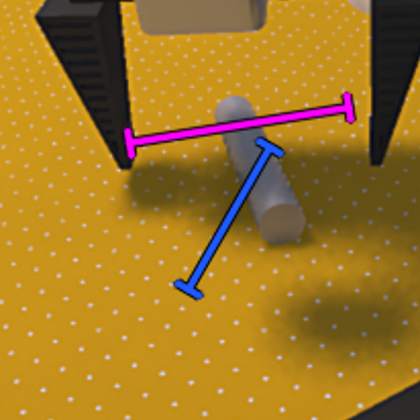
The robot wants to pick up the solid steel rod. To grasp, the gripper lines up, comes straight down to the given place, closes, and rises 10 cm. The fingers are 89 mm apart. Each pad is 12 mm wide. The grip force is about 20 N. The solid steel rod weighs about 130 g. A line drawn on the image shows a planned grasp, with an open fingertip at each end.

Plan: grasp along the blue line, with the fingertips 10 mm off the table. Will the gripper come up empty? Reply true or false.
true
